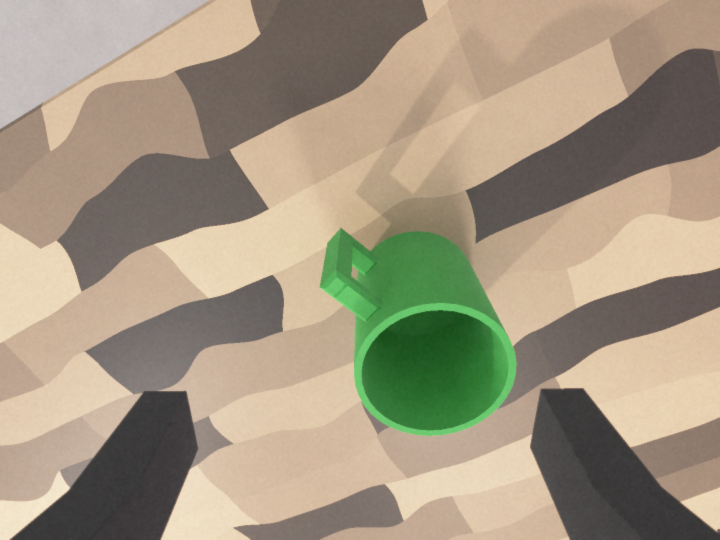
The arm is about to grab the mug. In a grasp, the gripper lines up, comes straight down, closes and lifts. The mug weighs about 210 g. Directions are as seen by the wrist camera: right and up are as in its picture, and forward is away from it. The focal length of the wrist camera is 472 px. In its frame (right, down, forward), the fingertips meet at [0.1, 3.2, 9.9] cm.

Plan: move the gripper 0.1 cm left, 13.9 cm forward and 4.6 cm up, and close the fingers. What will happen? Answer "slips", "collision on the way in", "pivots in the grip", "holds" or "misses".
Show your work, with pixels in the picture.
Open fingertips: [287, 241] and [430, 240]
Their height above the table: 4.7 cm
Way in: clear.
The fingers overlap it by 3.1 cm from their tips.
They meet a corner or a slope.
That's too steep for friction to hold.
Answer: slips

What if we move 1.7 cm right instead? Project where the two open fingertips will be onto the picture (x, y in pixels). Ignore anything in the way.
[273, 422] and [615, 420]

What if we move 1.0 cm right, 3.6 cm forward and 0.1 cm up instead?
[272, 377] and [523, 375]
